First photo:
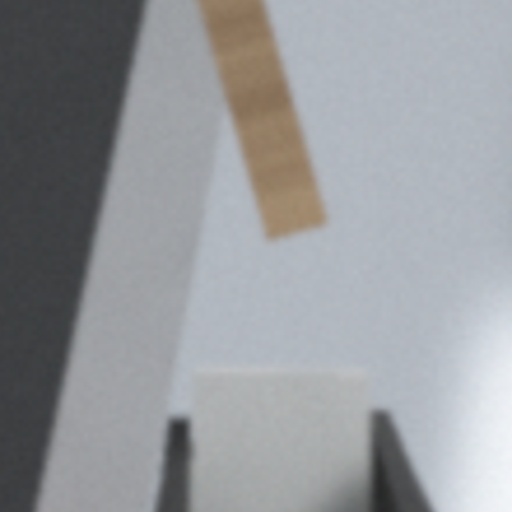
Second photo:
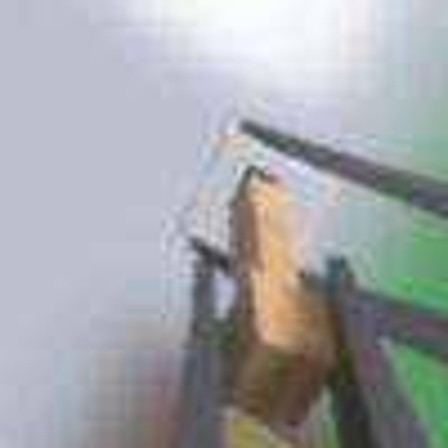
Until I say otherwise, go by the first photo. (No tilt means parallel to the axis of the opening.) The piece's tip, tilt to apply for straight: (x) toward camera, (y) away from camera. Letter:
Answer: x

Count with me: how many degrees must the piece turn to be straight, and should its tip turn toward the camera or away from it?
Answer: 12 degrees, toward the camera.

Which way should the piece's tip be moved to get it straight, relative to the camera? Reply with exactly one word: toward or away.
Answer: toward

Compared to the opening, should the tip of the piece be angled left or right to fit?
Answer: Left.

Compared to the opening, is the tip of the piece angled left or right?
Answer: Right.
